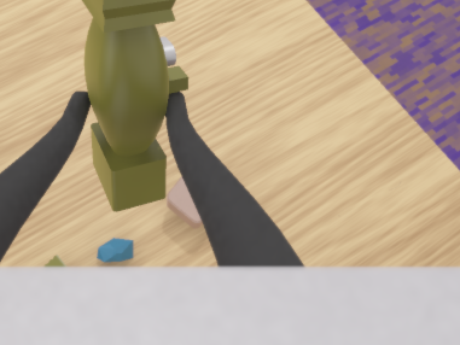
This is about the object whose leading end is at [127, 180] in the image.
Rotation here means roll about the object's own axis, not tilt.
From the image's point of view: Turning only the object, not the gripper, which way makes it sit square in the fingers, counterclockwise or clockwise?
Clockwise
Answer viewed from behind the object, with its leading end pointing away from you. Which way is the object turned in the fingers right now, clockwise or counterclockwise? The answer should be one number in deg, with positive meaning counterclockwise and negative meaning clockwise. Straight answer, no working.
+21
